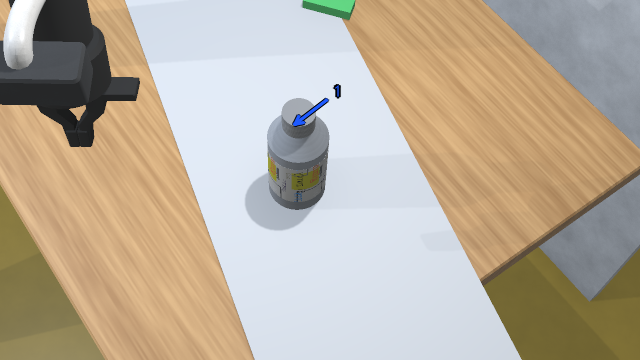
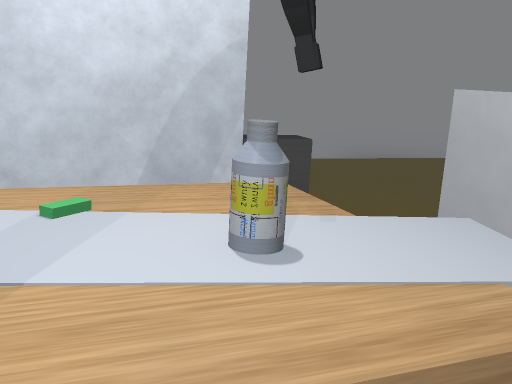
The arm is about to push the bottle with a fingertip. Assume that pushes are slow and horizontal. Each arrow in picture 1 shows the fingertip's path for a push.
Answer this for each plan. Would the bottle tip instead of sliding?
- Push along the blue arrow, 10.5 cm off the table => Yes
